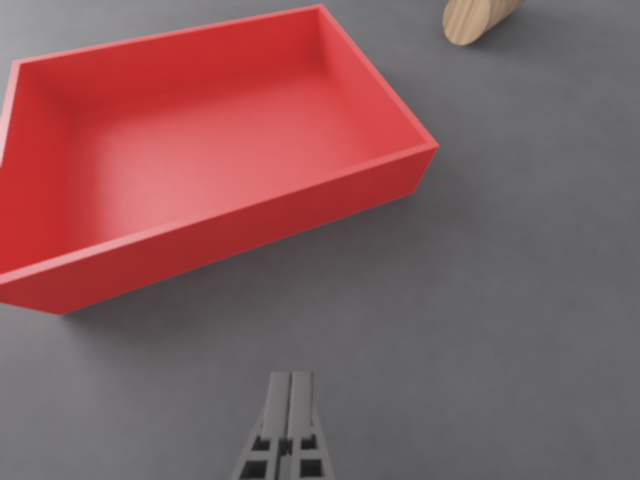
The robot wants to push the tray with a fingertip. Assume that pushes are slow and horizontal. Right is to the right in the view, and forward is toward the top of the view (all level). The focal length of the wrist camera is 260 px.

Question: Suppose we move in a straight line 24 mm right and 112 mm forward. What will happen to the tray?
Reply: It slides, and turns counterclockwise by about 15° (seen from above).

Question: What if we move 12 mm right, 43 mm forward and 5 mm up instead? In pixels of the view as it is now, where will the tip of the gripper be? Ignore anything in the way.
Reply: [324, 263]

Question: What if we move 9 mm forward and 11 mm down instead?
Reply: [295, 355]

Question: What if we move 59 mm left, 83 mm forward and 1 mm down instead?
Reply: [184, 192]

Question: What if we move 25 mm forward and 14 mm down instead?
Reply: [297, 315]
